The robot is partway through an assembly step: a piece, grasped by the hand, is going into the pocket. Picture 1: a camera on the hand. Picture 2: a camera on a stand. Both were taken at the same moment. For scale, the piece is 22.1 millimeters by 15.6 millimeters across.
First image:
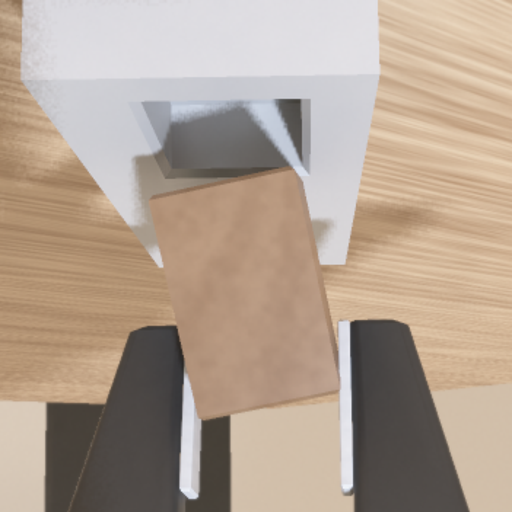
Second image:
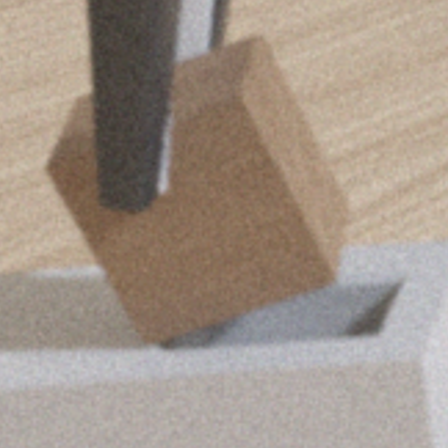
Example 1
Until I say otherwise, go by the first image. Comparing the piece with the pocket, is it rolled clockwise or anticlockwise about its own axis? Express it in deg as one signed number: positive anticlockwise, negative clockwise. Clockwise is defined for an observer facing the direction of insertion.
+4

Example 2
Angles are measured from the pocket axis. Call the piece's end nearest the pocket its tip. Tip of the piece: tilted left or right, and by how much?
Left by 12°

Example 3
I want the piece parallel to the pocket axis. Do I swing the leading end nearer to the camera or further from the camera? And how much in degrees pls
further, 13°

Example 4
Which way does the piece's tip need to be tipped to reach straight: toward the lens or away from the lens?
Away from the lens, by 13°.

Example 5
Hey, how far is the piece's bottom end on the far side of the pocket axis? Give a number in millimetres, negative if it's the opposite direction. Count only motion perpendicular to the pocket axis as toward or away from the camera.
+3.0

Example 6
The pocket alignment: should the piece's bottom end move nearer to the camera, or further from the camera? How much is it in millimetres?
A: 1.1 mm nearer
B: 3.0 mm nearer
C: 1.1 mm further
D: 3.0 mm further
B
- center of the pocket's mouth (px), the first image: (229, 143)
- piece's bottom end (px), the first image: (232, 185)
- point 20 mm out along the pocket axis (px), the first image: (231, 318)
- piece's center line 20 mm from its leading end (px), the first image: (268, 353)
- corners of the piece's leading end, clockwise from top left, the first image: (152, 195), (289, 166), (298, 178), (185, 202)
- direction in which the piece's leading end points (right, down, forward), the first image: [-0.20, -0.97, -0.12]
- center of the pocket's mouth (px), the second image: (284, 310)
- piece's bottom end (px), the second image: (252, 278)
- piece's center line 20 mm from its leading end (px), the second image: (173, 130)
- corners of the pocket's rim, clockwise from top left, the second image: (203, 288), (400, 273), (372, 333), (161, 348)
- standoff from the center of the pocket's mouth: 4.0 mm
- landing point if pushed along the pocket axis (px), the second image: (258, 312)
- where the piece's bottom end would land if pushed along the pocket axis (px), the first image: (232, 152)
